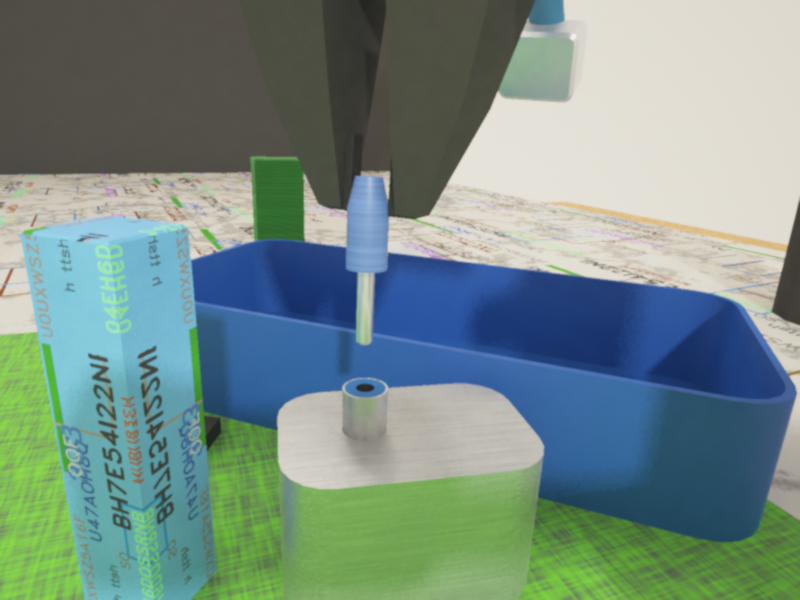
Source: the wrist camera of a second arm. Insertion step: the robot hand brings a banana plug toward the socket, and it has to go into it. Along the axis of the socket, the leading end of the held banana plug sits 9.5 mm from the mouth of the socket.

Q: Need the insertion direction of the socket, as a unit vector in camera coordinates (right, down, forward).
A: [-0.04, 0.95, 0.31]
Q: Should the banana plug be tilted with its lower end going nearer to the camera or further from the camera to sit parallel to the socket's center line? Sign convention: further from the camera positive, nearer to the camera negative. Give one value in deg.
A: 3
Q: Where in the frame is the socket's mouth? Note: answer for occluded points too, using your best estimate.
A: (365, 387)
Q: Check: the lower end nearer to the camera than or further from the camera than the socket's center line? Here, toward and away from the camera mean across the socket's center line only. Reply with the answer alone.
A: Further
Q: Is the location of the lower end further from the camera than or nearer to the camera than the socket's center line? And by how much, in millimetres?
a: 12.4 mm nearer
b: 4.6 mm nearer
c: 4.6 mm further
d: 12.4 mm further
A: c
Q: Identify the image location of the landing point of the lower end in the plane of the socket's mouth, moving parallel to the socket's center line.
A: (363, 379)
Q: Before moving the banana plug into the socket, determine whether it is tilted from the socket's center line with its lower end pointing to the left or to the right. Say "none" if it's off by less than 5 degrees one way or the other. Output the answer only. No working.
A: none
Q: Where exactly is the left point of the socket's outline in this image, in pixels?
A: (355, 387)
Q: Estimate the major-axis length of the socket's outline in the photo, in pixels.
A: 19
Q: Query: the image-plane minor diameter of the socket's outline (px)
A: 9
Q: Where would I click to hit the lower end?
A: (364, 343)
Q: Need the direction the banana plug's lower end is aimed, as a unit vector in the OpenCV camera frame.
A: [-0.05, 0.97, 0.26]
